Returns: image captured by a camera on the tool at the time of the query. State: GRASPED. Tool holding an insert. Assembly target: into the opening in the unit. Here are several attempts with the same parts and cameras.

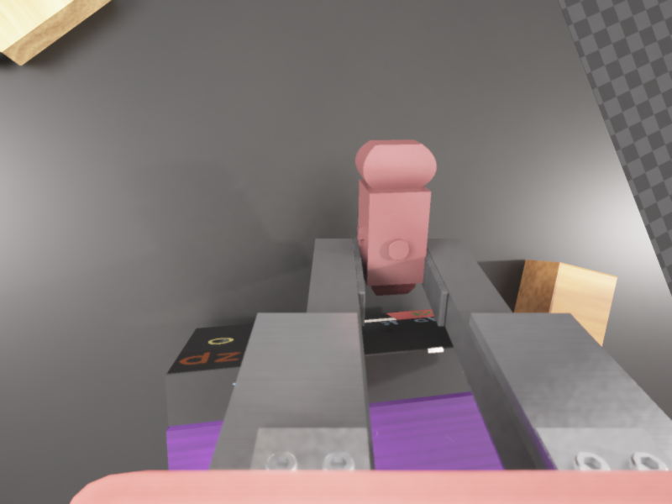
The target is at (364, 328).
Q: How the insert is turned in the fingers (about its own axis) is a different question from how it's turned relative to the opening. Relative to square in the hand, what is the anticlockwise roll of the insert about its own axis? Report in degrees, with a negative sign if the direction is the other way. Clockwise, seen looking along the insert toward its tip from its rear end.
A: 7

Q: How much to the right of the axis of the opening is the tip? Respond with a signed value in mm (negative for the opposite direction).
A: 8.7

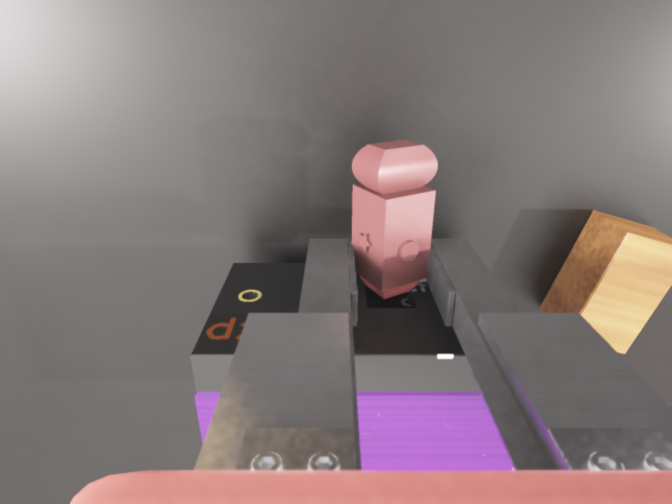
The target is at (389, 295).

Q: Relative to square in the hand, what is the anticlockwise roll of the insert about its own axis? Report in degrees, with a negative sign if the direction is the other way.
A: 30

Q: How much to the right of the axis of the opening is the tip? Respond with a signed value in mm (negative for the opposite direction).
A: -0.7

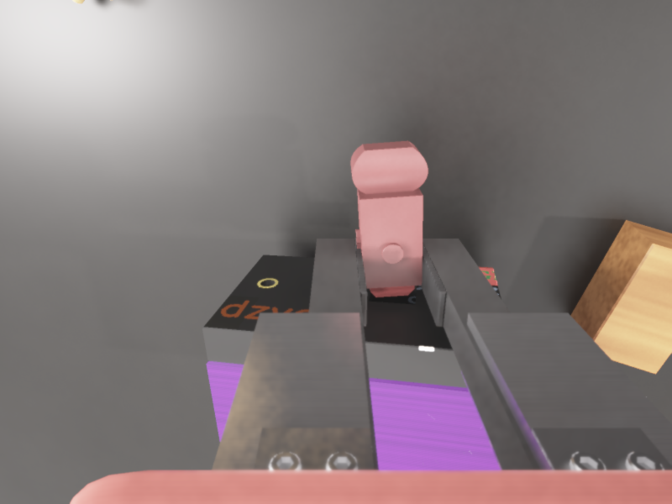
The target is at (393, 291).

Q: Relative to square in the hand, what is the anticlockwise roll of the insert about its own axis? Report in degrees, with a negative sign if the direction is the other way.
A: 0

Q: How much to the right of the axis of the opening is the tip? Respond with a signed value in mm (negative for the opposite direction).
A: -1.2

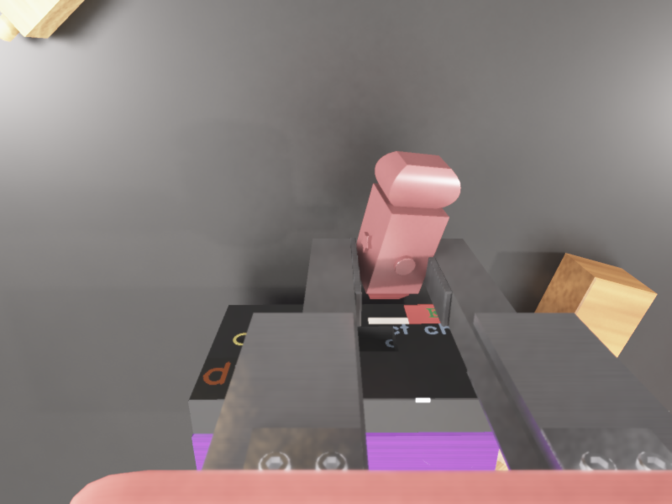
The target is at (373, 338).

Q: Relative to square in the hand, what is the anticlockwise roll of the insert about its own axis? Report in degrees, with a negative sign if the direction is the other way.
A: 13

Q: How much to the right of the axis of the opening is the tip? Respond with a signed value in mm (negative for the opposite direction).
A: 1.5

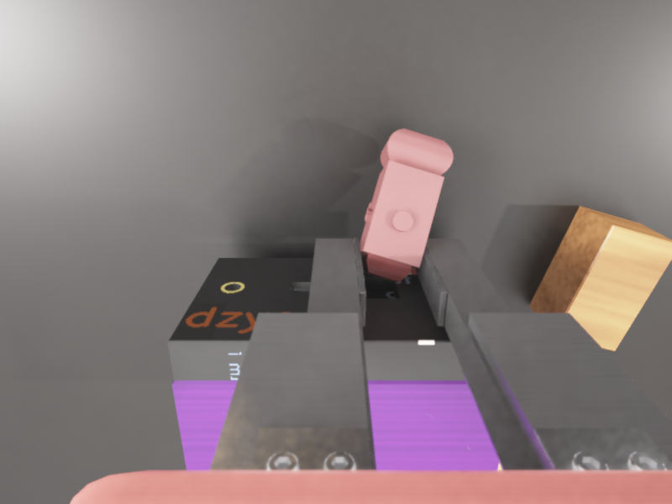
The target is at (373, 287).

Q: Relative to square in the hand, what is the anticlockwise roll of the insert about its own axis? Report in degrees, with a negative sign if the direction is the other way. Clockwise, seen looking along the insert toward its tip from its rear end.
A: 4

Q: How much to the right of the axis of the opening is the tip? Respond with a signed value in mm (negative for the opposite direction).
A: 2.7
